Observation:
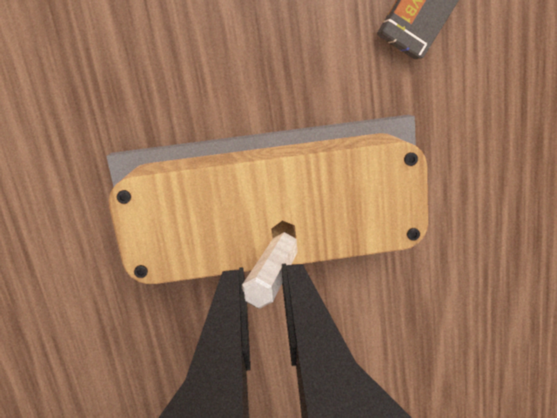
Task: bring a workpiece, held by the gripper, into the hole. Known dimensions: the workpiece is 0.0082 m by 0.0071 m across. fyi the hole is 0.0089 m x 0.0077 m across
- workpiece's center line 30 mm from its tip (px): (257, 292)
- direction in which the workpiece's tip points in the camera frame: [0.23, -0.30, 0.92]
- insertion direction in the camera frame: [-0.07, -0.29, 0.96]
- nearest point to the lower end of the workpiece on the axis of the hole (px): (287, 247)
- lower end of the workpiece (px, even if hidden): (285, 244)
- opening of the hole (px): (283, 233)
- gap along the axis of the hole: 12.0 mm
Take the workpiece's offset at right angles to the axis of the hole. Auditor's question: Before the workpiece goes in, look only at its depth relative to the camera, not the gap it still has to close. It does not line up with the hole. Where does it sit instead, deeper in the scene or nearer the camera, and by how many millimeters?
Nearer the camera, 0.9 mm
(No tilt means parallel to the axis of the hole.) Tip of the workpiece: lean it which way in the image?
Left
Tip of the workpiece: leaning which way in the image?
Right
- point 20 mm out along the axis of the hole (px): (289, 257)
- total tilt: 17°
